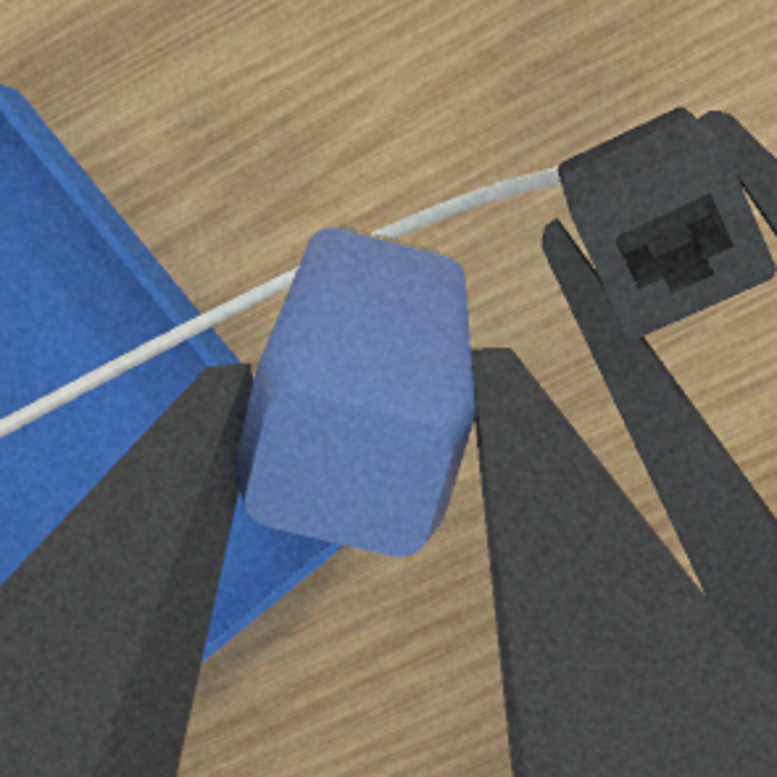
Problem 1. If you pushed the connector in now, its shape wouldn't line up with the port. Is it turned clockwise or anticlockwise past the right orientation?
It's turned clockwise past it.
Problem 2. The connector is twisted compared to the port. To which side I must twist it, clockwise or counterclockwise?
Counterclockwise
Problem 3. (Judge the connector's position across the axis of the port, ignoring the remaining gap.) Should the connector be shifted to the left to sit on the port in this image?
No
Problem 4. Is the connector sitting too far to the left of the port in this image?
Yes
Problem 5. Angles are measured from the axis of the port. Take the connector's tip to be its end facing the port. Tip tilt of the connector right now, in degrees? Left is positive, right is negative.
+2.0°
